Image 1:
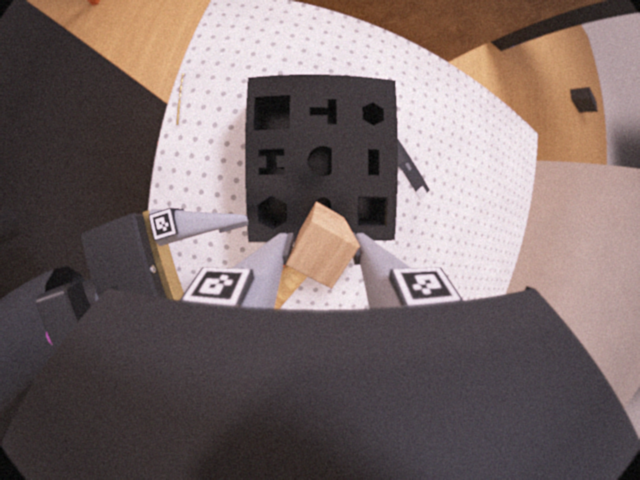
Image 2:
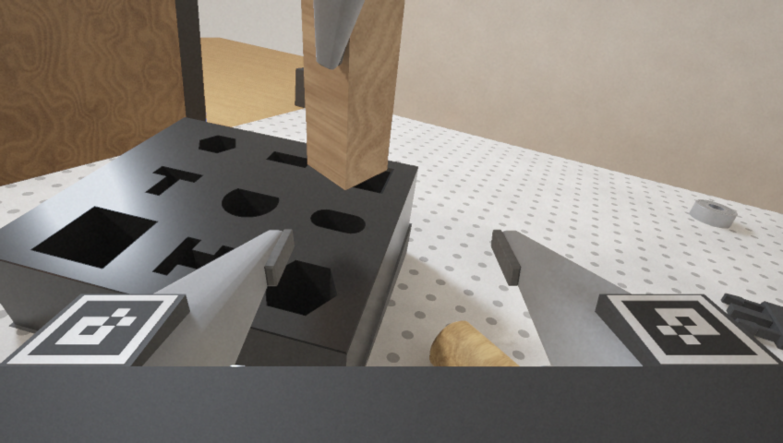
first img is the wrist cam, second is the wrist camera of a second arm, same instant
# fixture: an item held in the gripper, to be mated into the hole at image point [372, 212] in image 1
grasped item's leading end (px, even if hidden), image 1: x=322, y=223
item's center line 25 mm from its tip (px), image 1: x=322, y=231
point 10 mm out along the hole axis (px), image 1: x=376, y=213
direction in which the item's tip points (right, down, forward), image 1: [0.00, -0.22, 0.98]
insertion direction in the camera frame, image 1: [-0.05, -0.21, 0.98]
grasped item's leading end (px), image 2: x=347, y=168
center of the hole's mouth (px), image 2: x=364, y=175
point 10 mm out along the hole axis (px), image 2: x=365, y=157
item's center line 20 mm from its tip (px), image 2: x=349, y=118
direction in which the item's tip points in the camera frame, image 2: [-0.10, 0.75, 0.65]
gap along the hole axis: 27.0 mm
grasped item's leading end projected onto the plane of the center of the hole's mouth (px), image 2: x=344, y=226
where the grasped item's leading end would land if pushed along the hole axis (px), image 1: x=320, y=217
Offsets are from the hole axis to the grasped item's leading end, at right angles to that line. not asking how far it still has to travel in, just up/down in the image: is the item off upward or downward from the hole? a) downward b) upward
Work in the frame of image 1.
a
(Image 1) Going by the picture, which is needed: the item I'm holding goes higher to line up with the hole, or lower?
higher
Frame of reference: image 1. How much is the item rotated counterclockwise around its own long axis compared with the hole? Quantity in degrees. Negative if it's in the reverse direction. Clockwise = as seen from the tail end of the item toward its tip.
-30
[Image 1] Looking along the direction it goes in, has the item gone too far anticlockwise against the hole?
No
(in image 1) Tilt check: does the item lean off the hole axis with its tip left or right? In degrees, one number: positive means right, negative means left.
+3
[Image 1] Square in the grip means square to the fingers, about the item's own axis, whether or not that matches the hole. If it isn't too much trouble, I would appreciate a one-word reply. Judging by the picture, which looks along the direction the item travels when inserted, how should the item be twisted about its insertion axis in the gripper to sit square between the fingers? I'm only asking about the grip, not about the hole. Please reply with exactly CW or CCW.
CCW
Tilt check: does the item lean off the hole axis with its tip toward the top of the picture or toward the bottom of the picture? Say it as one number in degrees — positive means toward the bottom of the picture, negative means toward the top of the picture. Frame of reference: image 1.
0
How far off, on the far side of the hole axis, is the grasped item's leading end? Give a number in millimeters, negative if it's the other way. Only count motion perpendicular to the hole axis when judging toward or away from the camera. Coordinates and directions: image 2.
-40.4
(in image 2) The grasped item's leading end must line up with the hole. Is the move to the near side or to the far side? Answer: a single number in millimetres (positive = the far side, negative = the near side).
+40.4
